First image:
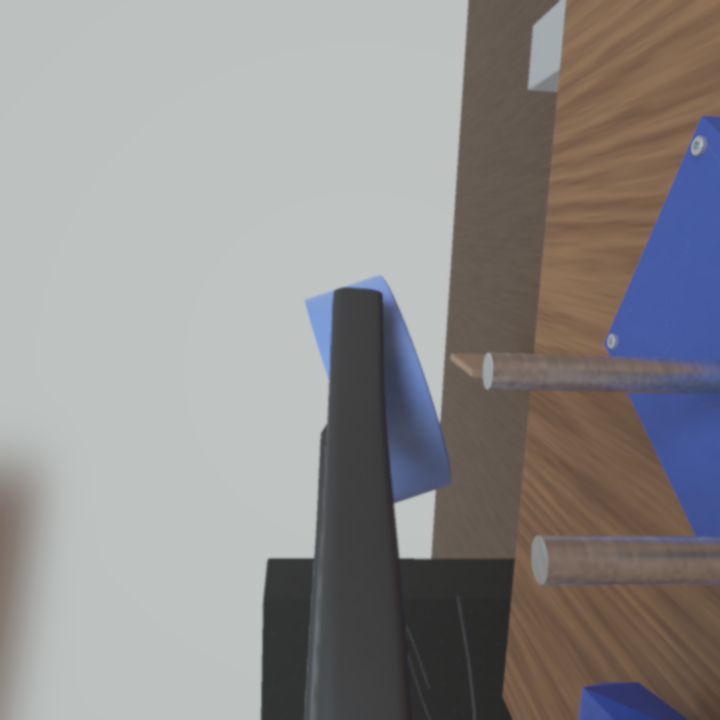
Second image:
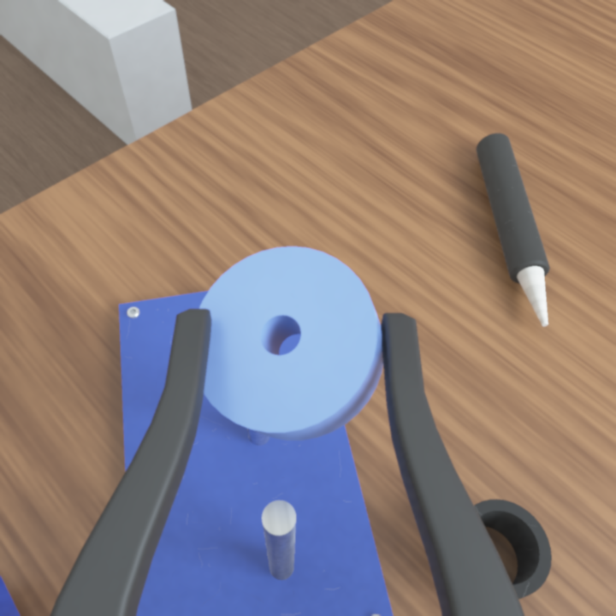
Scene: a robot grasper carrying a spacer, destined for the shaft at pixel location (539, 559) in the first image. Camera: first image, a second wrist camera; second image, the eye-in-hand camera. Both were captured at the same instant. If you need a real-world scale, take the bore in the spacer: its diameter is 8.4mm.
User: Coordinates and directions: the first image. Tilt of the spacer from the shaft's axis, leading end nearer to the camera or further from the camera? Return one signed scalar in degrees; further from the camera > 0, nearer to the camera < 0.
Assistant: -7
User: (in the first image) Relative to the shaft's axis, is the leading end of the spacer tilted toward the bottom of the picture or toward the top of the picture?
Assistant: Up
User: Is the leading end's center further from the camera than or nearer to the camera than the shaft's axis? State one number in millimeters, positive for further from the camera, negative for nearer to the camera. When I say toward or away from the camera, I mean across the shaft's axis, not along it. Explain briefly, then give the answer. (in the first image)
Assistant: The first image: leading end at (413, 379), shaft at (539, 559)
The second image: leading end at (297, 352), shaft at (279, 517)
Let g be the gap along the axis, d the offset away from the first image's camera, and s the offset downward in the first image
s ≈ -29.3 mm
In the first image it looks 19.4 mm out along the axis: 0.94 g + 0.34 d + 0.05 s = 19.4
In the second image it looks 6.1 mm across the axis (right is positive): -0.84 d - 0.53 s = 6.1
Solving: g = 18.1 mm, d = 11.2 mm
Answer: 11.2
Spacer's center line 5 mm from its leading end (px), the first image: (386, 388)
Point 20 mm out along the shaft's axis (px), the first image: (413, 559)
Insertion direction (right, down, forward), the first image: [1.00, 0.03, 0.09]
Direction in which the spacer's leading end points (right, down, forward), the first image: [0.95, -0.32, 0.02]
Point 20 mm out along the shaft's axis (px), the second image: (277, 491)
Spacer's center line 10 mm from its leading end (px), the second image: (285, 340)
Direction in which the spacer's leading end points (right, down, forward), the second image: [0.23, 0.31, 0.92]
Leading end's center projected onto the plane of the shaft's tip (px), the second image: (296, 387)
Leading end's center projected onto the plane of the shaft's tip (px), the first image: (513, 382)
